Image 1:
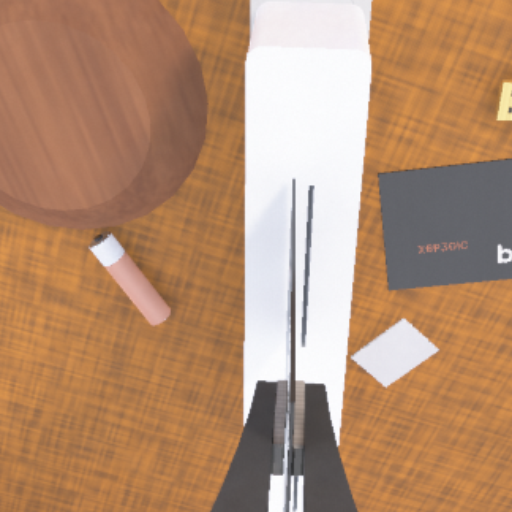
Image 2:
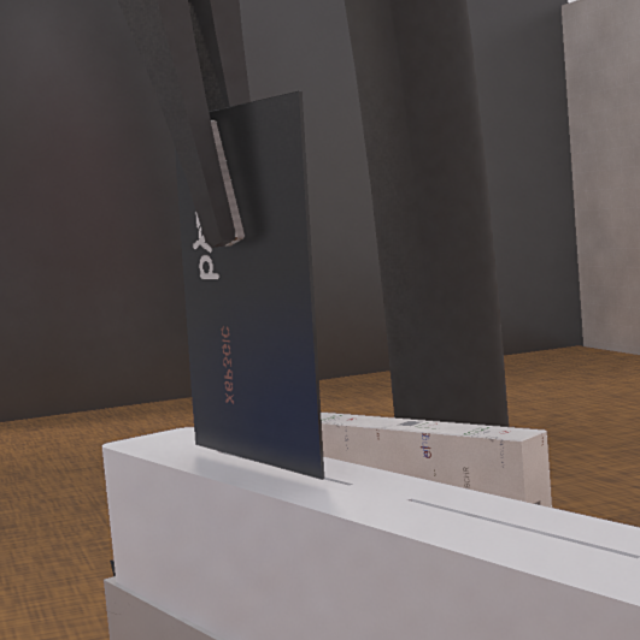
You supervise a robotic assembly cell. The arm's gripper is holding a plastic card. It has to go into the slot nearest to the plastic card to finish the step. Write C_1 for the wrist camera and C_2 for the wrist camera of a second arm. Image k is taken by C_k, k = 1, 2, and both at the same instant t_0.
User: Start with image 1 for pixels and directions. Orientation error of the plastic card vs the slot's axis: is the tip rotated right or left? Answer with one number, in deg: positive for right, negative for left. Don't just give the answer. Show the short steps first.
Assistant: Tip at [290, 263]
50 mm back along its center line: [289, 382]
If it were straight, that would be at [284, 380]
The difference has a component of 5.1 px right
At about 4.32 px/mm, that's 5.1 / 4.32 = 1.2 mm
Its back end leans asin(1.2 / 50) = 1° that way, so its tip points left
Final answer: -1
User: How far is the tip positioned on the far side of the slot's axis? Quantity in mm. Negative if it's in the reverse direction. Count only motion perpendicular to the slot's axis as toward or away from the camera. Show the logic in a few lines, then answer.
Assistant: Image 1: tip at [290, 263], slot at [307, 270]
Image 2: tip at [254, 461], slot at [279, 466]
Let g be the gap along the axis, d the offset away from image 1's camera, and s the offset to the right in image 1
s ≈ -4.7 mm
In image 1 it looks -1.9 mm out along the axis: 0.54 g + 0.84 d + 0.02 s = -1.9
In image 2 it looks 1.8 mm out along the axis: 0.97 g - 0.19 d + 0.13 s = 1.8
Solving: g = 1.8 mm, d = -3.3 mm
Final answer: -3.3
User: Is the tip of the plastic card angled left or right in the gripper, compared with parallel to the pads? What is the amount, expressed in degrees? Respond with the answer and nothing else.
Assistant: 1 deg left
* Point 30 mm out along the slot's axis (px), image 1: [305, 335]
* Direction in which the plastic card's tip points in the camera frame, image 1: [0.03, -0.55, 0.84]
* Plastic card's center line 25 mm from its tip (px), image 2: [247, 360]
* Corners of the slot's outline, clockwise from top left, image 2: [218, 452], [222, 451], [351, 483], [346, 484]
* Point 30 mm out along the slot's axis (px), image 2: [268, 345]
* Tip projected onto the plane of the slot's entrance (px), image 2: [255, 468]
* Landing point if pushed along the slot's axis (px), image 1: [290, 260]
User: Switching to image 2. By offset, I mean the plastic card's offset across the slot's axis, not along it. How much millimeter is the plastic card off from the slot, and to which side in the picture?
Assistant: 5.8 mm to the left
